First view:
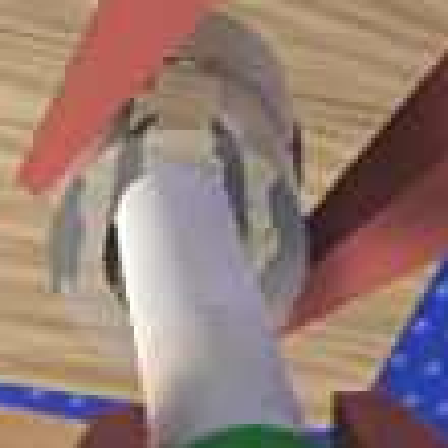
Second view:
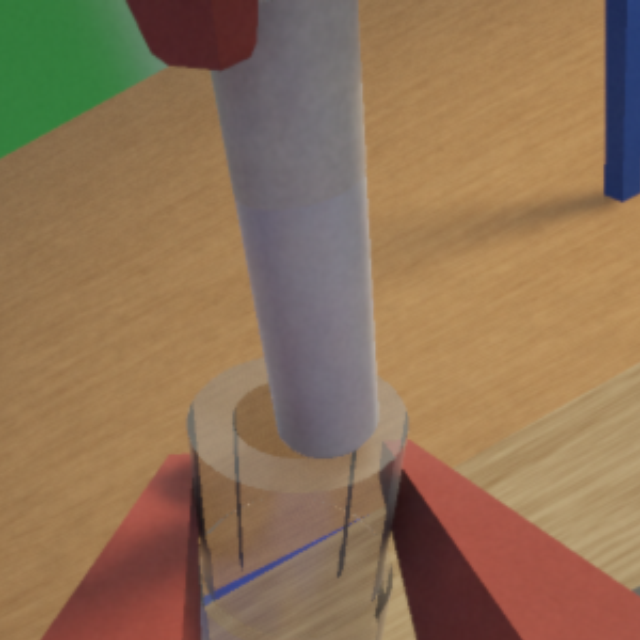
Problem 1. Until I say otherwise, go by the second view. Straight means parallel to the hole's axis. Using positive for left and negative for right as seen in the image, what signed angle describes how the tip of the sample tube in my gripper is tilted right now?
-8.2°
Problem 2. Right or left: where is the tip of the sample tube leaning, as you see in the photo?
right
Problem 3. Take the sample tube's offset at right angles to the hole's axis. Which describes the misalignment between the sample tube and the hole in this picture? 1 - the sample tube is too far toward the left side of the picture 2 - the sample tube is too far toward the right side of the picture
2
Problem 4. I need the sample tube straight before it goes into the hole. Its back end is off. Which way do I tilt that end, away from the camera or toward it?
Away from the camera.
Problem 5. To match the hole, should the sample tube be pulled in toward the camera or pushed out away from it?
Pushed out
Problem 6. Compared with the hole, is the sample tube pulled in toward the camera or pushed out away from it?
Pulled in
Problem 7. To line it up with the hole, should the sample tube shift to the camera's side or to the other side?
the other side
